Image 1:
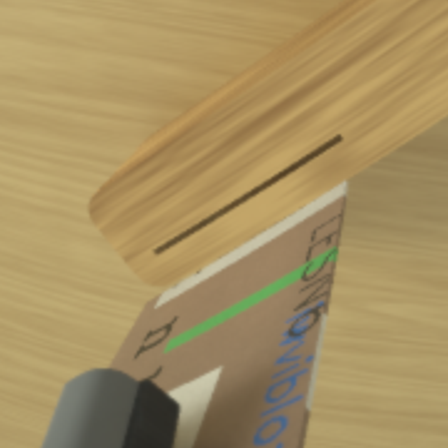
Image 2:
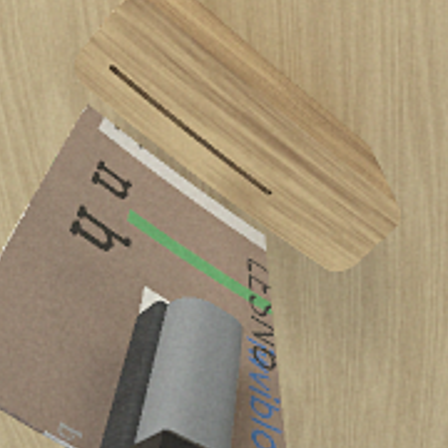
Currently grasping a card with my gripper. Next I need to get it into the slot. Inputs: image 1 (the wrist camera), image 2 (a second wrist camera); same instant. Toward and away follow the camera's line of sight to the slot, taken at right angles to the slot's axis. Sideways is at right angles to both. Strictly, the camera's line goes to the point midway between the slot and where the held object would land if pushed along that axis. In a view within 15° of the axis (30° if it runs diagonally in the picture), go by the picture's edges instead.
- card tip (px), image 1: (241, 248)
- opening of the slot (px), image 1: (242, 199)
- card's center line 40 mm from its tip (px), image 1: (191, 364)
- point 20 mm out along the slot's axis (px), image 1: (222, 240)
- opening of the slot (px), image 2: (192, 133)
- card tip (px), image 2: (177, 175)
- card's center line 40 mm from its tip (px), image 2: (160, 274)
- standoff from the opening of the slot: 16.3 mm
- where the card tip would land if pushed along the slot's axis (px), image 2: (182, 146)
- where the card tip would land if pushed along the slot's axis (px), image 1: (255, 214)

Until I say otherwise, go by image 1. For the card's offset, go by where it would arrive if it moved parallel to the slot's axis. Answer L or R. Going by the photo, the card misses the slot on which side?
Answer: R

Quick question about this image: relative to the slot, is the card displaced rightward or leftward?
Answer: It's displaced rightward.

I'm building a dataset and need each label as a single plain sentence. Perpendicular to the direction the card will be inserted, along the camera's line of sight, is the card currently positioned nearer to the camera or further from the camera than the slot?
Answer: It is positioned further from the camera.

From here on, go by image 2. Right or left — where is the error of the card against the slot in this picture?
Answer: Left

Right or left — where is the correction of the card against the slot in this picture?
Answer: Right
